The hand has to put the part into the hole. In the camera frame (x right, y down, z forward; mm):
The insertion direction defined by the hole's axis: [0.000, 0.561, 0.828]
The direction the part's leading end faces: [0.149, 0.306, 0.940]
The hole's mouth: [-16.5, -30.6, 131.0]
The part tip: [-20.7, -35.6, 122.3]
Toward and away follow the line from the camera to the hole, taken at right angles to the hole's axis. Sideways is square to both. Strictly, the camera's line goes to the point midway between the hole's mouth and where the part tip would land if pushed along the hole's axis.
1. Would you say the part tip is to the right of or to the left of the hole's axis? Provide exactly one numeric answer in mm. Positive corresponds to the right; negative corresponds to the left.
-4.3

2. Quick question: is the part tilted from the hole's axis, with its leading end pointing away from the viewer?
yes

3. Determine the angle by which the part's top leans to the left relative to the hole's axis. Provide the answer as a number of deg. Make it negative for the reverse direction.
+11
